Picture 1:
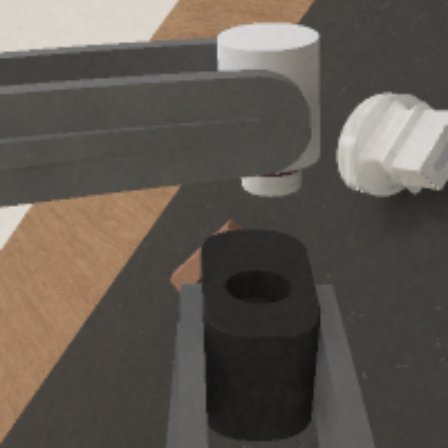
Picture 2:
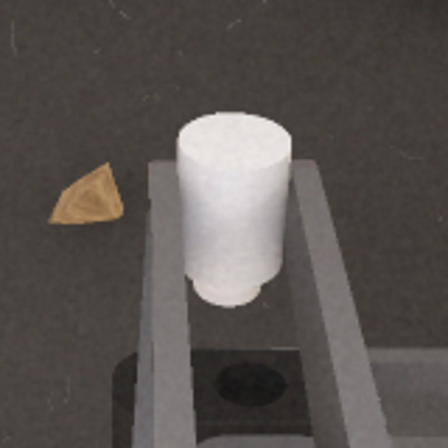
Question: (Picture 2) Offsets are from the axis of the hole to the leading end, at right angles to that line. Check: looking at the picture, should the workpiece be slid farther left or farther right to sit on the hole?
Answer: Farther right

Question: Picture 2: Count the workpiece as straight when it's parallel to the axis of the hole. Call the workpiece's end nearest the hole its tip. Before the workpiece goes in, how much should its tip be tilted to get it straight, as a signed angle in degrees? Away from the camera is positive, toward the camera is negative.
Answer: -4°

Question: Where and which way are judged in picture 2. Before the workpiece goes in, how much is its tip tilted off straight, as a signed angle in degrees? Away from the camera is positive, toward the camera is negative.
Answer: +4°

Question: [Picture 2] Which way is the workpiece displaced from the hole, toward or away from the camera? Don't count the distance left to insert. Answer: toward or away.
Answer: away

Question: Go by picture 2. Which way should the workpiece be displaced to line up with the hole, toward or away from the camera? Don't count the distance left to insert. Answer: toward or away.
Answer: toward

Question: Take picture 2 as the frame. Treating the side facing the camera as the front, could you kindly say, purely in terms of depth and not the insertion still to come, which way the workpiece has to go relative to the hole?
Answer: Toward the front
